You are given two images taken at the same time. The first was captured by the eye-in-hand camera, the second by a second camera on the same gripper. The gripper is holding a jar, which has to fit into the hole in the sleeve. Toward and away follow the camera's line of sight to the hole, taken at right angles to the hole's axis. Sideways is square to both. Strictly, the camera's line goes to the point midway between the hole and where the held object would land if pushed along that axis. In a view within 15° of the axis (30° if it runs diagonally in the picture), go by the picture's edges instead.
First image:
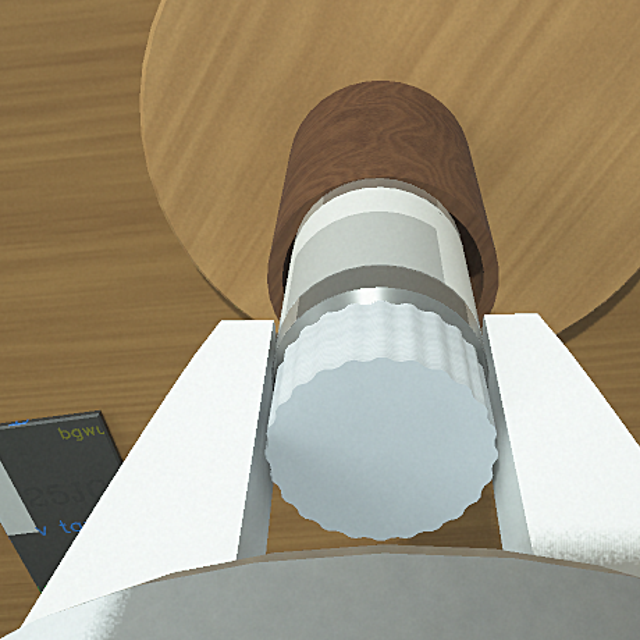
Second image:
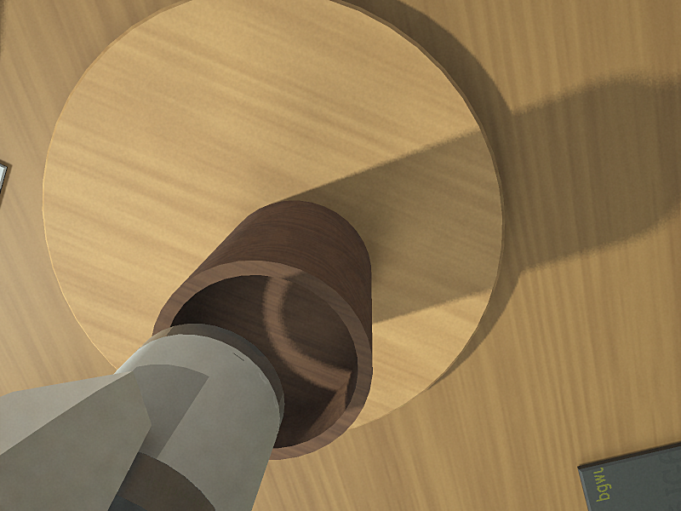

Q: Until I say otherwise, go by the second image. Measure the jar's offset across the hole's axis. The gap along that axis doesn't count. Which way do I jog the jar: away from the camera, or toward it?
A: toward
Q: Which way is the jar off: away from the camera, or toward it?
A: away
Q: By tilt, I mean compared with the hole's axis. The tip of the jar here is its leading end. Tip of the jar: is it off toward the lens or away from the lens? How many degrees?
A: Toward the lens, 2°
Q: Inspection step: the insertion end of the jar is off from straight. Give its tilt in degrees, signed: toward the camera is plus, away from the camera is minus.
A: 2°
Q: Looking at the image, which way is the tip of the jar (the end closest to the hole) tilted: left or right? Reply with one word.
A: right
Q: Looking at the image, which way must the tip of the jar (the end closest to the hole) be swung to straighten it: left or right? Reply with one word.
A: left
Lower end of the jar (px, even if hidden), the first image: (377, 252)
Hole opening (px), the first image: (382, 283)
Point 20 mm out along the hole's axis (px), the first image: (384, 351)
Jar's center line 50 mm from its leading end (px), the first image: (381, 447)
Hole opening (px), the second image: (260, 366)
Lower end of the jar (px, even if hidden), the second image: (209, 389)
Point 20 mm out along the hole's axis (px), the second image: (232, 438)
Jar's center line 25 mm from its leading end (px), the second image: (142, 499)
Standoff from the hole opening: 4 mm
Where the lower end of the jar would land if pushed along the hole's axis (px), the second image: (216, 377)
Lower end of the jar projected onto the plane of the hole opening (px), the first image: (377, 240)
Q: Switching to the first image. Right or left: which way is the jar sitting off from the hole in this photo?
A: left
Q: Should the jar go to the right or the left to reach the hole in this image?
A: The right
